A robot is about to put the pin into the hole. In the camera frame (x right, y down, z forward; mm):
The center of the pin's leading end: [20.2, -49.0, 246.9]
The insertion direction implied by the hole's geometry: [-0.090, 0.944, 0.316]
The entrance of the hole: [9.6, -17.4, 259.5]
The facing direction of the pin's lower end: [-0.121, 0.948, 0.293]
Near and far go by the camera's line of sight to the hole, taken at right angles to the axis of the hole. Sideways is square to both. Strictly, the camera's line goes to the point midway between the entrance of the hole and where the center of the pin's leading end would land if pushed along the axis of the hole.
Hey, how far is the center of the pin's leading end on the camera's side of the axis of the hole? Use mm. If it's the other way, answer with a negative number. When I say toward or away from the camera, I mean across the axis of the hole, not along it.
1.3

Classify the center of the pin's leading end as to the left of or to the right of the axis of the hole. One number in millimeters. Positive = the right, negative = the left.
7.7

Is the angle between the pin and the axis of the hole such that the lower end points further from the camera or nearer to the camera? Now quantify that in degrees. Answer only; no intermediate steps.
1° nearer

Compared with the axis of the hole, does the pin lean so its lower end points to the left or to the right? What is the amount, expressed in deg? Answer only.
2° left
